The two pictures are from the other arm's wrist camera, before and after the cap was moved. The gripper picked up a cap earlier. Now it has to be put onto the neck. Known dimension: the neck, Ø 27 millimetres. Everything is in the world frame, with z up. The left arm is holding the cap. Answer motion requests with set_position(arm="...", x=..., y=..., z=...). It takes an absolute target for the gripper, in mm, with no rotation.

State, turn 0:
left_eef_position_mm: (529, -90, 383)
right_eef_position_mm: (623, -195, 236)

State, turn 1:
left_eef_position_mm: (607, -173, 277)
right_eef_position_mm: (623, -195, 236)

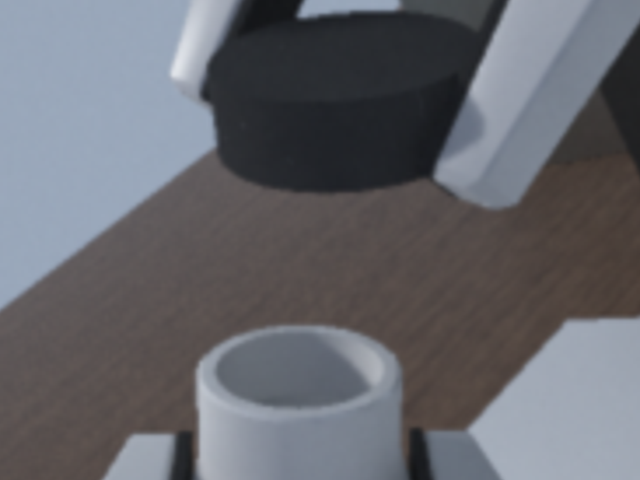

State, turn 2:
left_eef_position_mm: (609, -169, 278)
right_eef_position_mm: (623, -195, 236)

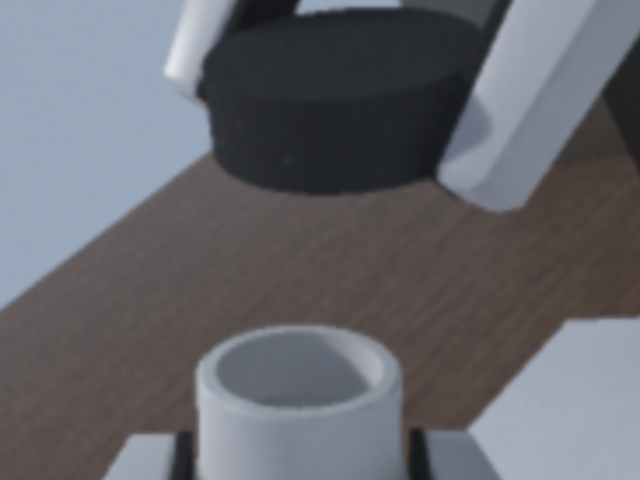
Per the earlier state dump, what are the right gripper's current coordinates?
(623, -195, 236)

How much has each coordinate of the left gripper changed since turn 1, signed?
(2, 4, 1)

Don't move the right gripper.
set_position(arm="right", x=623, y=-195, z=236)
